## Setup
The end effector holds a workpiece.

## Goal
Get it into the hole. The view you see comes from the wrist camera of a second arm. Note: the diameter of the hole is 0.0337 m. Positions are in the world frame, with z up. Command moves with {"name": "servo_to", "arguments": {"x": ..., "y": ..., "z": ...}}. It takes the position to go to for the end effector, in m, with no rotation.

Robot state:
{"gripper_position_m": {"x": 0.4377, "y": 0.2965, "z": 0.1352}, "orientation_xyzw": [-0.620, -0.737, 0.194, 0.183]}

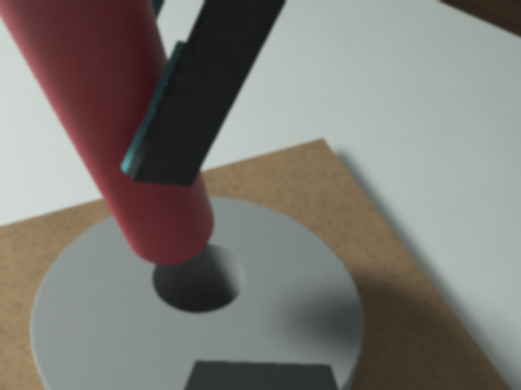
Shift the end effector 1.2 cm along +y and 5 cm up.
{"name": "servo_to", "arguments": {"x": 0.4377, "y": 0.3085, "z": 0.1852}}
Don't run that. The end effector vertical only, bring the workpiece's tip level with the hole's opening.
{"name": "servo_to", "arguments": {"x": 0.4377, "y": 0.2965, "z": 0.0996}}
